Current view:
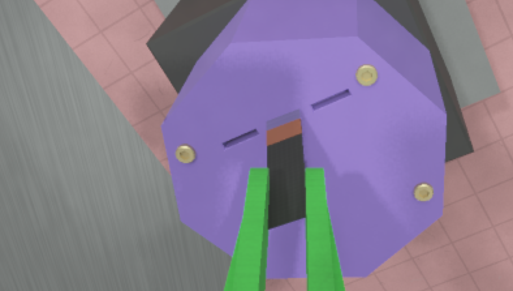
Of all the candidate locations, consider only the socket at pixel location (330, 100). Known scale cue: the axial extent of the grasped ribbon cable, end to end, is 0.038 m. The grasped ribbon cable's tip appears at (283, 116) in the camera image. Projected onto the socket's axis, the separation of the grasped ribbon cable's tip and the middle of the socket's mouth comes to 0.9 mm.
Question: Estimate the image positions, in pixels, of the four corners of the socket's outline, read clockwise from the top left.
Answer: (310, 105), (347, 89), (350, 95), (313, 111)
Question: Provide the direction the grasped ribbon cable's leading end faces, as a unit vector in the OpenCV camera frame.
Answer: [-0.04, -0.65, 0.76]
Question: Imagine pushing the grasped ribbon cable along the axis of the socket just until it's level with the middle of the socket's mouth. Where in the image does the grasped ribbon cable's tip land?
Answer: (283, 114)
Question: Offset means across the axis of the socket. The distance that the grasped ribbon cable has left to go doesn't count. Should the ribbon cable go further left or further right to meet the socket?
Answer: right
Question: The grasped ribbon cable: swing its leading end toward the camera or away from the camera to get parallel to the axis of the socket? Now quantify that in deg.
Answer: 9° away
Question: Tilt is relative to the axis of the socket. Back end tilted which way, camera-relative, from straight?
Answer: Away from the camera.
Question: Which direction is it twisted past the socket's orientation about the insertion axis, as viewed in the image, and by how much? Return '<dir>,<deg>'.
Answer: clockwise,4
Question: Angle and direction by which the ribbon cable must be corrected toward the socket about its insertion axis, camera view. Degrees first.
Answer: 4° counterclockwise
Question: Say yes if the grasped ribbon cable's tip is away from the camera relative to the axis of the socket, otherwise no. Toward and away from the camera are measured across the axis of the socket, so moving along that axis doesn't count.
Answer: Yes
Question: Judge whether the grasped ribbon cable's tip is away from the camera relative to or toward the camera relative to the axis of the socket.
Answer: Away
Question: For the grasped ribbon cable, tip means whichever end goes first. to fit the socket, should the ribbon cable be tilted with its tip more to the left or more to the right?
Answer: right
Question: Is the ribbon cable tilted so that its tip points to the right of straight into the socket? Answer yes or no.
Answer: no
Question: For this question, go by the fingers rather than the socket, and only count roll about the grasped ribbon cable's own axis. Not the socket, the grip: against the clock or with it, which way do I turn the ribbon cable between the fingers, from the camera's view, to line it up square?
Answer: with
